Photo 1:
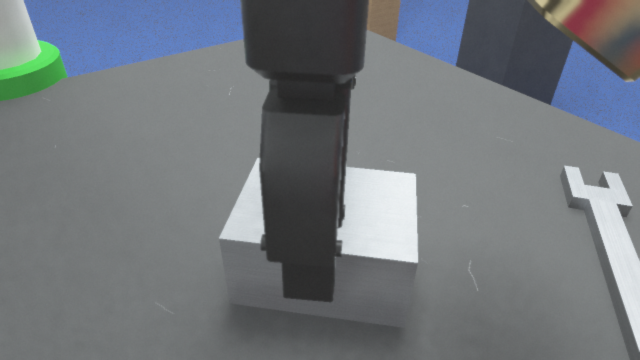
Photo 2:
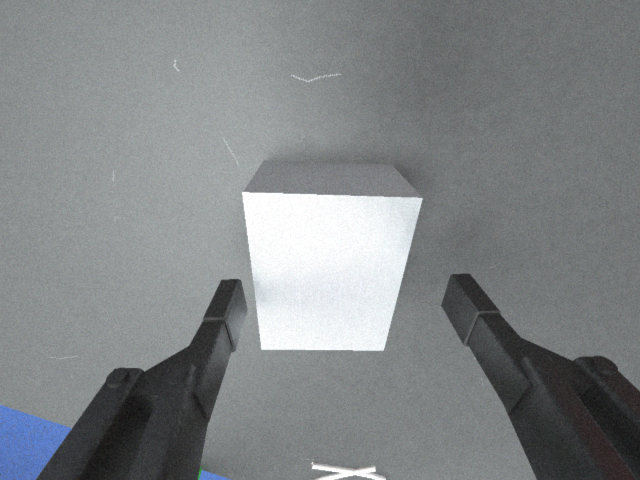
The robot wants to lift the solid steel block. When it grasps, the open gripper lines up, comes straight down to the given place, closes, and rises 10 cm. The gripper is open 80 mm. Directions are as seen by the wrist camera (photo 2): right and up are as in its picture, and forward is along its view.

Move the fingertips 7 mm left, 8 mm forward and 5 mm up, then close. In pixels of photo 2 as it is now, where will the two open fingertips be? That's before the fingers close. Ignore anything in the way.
(233, 279) and (419, 274)

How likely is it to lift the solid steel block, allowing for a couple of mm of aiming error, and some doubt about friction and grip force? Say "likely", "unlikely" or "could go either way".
could go either way

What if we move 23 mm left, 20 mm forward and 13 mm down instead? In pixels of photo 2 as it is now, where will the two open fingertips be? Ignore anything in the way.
(208, 313) and (376, 309)

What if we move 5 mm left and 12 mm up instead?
(231, 264) and (431, 260)

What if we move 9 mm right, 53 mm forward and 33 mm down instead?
(285, 332) and (418, 328)
